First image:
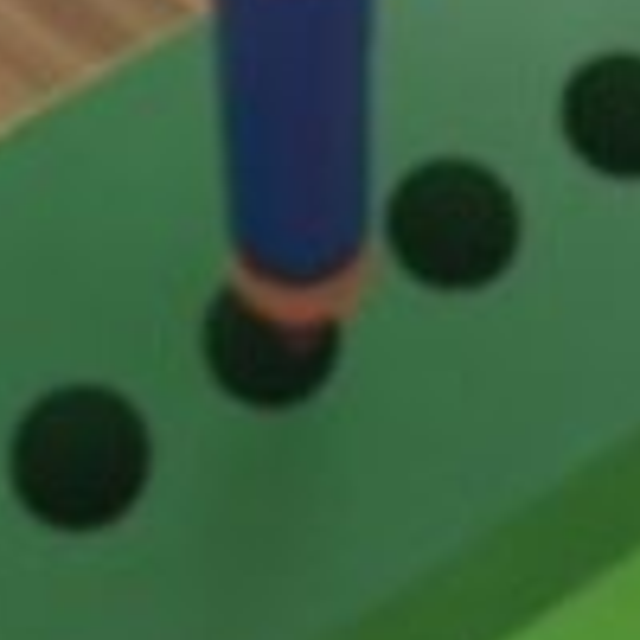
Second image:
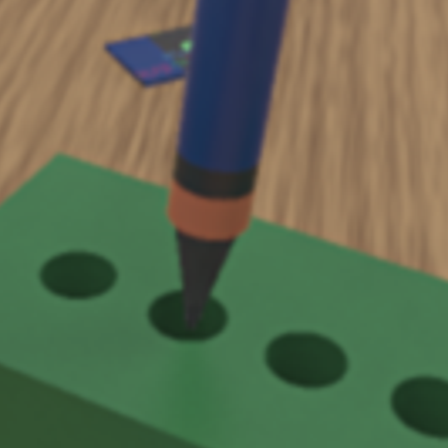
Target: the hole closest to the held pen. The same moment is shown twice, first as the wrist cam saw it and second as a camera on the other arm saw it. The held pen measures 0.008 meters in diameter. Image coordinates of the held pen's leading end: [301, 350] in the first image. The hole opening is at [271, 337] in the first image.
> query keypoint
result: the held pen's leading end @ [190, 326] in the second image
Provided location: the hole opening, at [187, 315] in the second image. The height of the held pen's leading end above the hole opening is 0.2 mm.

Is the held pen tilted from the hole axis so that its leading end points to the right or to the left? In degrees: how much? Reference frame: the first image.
1 degree right

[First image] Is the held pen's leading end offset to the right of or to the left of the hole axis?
Right

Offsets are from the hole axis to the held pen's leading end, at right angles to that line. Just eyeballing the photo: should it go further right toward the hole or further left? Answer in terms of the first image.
It should go further left.

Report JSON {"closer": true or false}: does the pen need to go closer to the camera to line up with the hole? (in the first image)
{"closer": false}

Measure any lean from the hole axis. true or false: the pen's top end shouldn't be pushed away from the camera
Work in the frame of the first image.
true

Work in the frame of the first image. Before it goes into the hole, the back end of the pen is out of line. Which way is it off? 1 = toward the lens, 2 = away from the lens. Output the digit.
2
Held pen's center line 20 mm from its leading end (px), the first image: [297, 198]
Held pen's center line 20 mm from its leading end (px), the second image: [218, 154]
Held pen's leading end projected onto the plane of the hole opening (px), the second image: [190, 328]
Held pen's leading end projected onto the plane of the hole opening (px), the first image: [301, 351]
